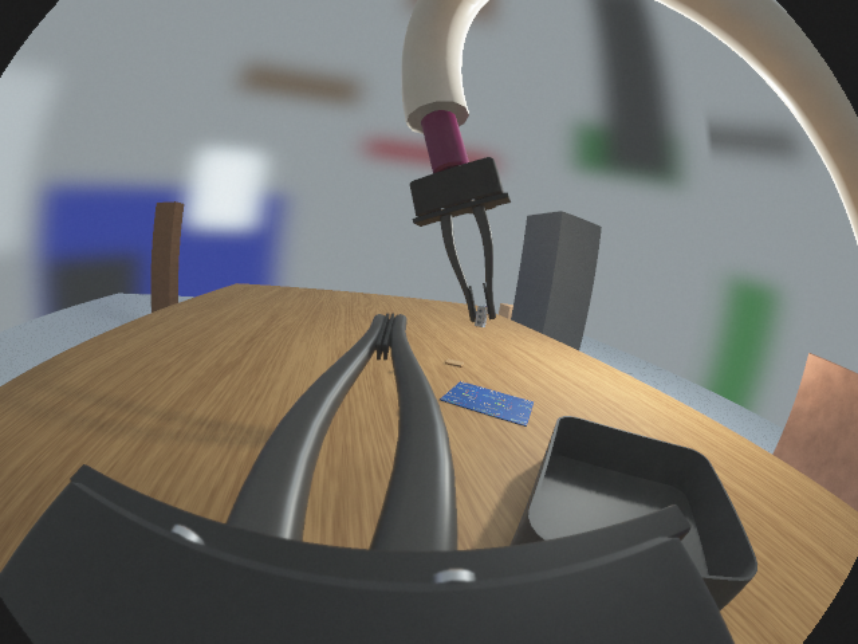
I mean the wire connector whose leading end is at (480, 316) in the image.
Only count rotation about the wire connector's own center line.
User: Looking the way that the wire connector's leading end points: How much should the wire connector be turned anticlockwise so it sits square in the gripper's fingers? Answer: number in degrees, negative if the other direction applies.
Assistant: -20.9

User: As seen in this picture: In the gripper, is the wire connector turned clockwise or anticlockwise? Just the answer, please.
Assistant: clockwise

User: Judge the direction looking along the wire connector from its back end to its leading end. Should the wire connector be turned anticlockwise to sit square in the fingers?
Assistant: no
